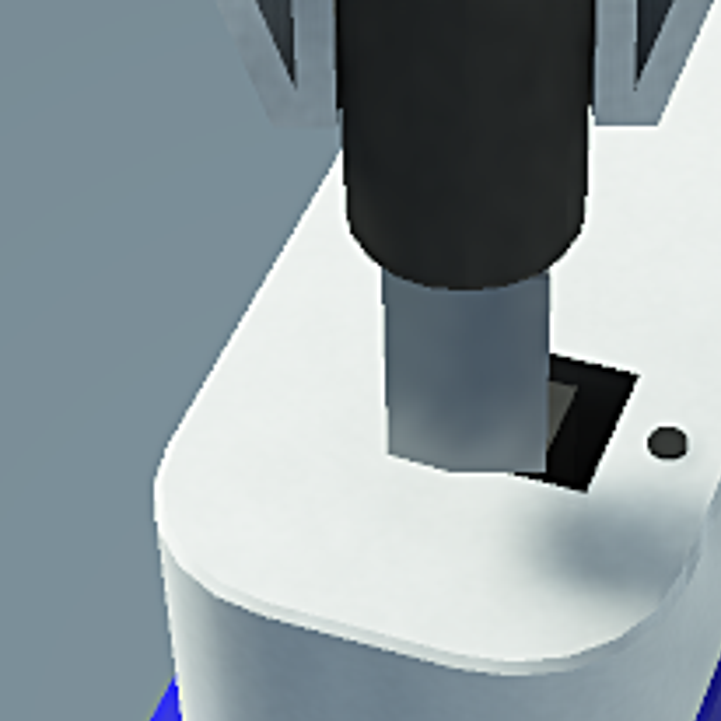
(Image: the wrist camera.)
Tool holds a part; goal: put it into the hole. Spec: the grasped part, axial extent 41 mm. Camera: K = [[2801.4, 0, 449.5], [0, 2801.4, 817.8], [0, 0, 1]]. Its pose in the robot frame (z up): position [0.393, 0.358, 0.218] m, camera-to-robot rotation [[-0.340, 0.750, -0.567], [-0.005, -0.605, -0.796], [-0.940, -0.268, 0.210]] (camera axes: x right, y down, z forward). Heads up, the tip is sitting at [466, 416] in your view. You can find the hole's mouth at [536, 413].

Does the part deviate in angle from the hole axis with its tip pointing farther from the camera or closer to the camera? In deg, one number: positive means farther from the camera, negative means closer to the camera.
-1
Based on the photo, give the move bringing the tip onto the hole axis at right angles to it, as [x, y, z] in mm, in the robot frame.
[-6.8, 0.0, -1.3]
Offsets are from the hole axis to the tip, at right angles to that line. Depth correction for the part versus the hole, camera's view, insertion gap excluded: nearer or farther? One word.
farther
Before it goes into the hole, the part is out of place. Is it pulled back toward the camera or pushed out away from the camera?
Pulled back
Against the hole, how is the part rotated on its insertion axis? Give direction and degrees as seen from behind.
Anticlockwise 20°
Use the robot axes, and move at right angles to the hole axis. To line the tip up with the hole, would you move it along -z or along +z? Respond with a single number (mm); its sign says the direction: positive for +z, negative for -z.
-1
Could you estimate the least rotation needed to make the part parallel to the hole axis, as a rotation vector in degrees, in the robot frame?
[-1, 0, -1]
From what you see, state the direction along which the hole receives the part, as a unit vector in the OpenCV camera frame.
[0.01, 0.60, 0.80]
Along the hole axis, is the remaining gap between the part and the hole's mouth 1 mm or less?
no
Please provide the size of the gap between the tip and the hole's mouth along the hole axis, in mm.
6
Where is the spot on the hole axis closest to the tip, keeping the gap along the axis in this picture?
[538, 328]
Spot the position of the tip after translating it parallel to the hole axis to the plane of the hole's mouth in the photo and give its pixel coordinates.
[466, 501]
